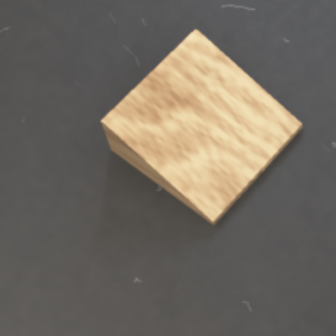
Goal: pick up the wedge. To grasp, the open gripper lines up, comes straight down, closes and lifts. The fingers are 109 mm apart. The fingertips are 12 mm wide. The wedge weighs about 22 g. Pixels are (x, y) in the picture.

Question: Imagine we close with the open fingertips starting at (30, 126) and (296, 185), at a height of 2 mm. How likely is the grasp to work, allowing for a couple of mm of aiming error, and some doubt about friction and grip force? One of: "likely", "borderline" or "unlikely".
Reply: borderline
